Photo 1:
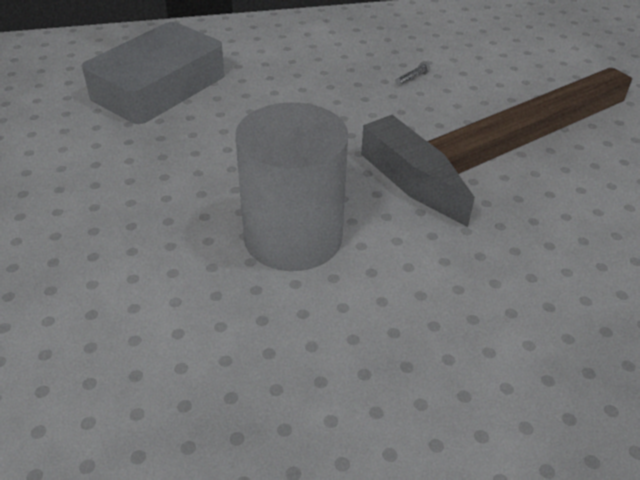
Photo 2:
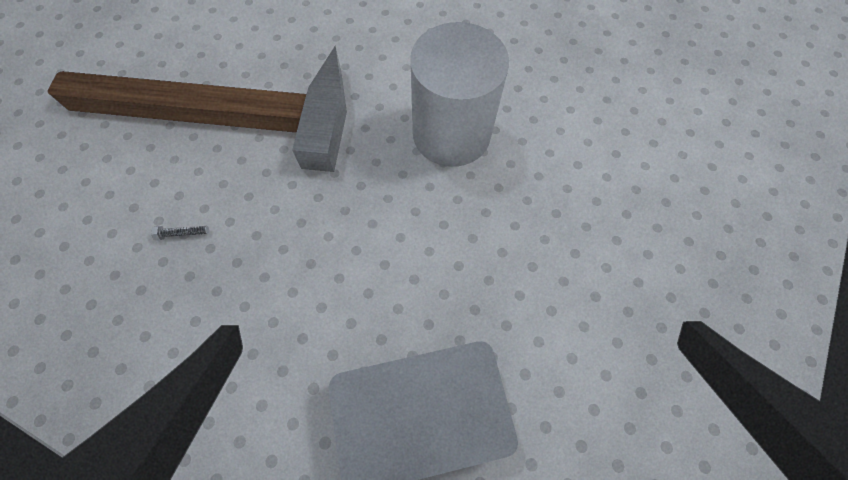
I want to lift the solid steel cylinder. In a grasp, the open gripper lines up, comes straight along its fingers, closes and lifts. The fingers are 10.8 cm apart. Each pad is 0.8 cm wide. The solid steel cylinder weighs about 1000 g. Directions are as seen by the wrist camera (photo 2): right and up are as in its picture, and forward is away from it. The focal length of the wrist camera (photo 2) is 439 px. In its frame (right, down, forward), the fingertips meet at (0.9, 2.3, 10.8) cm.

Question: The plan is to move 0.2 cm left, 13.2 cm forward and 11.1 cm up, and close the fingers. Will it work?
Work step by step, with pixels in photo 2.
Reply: Open fingertips: (337, 78) and (535, 78)
Their height above the table: 4.8 cm
Way in: clear.
The fingers overlap it by 2.5 cm from their tips.
Width at the pads: 5.0 cm
Once gripped, the pads press on it head-on.
Weight: about 1000 g
Center of mass: (455, 100)
The pads can hold that.
Answer: Yes.
